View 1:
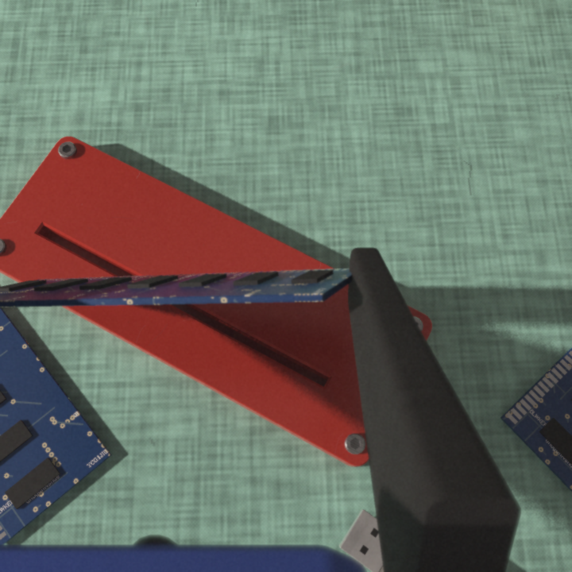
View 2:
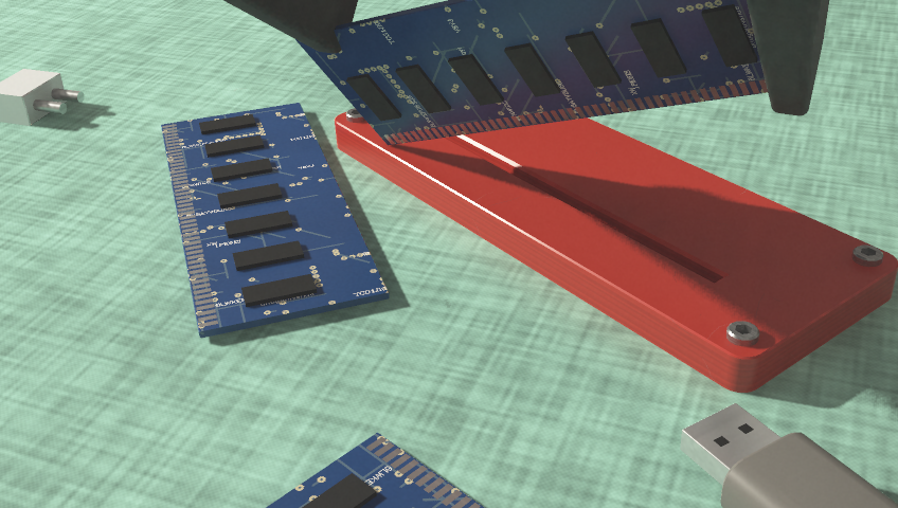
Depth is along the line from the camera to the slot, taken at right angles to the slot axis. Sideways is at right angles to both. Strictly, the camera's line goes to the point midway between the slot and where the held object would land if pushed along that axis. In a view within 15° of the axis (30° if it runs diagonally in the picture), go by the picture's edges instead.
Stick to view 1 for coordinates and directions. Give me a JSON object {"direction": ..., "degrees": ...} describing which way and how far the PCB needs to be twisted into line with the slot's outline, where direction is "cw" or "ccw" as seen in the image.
{"direction": "cw", "degrees": 28}

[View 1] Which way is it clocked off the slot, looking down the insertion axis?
Counterclockwise

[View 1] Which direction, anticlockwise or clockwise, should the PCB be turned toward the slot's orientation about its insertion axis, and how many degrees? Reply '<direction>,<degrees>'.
clockwise,28

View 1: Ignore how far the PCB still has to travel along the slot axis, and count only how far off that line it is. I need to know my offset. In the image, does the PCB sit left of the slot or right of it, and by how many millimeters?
Right of it, 5.6 mm

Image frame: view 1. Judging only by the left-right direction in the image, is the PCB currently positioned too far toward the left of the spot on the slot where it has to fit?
No

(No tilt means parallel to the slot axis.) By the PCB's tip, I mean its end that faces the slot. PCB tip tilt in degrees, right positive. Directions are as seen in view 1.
29

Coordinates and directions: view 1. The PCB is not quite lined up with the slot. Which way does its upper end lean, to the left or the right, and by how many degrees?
To the left, 29°

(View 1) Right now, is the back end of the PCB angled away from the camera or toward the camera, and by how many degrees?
Toward the camera, 15 degrees
